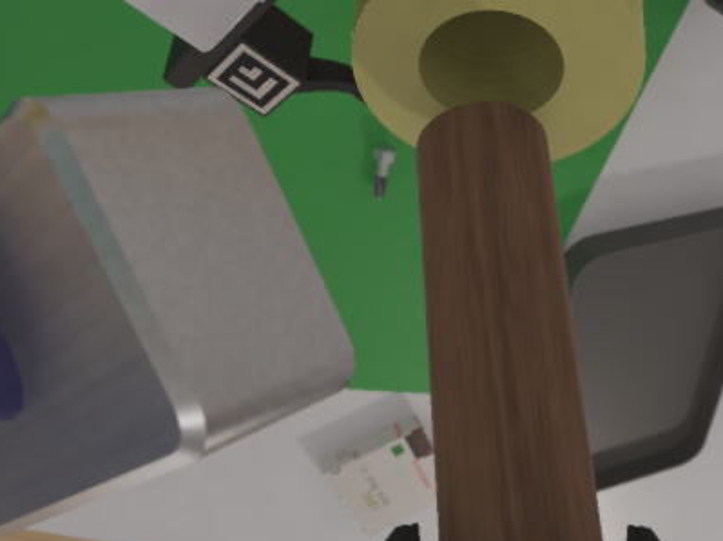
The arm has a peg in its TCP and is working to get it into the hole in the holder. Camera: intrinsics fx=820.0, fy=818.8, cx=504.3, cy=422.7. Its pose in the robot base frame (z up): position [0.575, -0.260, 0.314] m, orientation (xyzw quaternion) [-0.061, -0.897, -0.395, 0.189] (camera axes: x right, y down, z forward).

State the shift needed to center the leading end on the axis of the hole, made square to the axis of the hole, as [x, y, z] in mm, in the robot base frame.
[0.6, -13.4, 5.6]
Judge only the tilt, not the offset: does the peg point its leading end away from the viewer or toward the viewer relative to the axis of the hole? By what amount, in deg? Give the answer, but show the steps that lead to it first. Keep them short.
If it were straight, the peg would be seen about 51° from end-on
It's seen about 49° from end-on
Its rear end leans 51 - 49 = 2° toward the viewer, so its leading end points away from the viewer
Final answer: Away, 2°
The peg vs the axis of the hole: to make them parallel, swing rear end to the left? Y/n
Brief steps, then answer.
Leading end at [482, 150]
50 mm back along its center line: [500, 341]
If it were straight, that would be at [477, 345]
The difference has a component of 23.8 px to the right
At about 4.81 px/mm, that's 23.8 / 4.81 = 4.9 mm
Its rear end leans asin(4.9 / 50) = 6° that way, so its leading end points to the left
Final answer: Yes
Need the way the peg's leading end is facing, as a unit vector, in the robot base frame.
[-0.27, -0.34, -0.90]
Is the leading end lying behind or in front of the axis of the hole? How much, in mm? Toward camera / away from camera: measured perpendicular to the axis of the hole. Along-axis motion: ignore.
Behind, 14.4 mm
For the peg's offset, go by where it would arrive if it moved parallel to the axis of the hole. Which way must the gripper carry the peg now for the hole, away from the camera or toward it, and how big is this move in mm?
Toward the camera, 14.4 mm.
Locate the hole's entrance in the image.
[491, 70]
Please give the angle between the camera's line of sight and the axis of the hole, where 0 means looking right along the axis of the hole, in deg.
46°
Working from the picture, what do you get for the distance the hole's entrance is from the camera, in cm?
19.5 cm
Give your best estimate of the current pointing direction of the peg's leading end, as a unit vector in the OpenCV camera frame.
[-0.09, -0.92, 0.38]
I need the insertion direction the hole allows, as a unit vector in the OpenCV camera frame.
[0.01, -0.93, 0.36]
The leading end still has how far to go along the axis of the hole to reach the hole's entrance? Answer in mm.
9.9 mm
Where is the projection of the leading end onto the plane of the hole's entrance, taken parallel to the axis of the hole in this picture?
[483, 116]
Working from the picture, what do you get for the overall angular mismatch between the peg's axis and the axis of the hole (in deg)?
6°
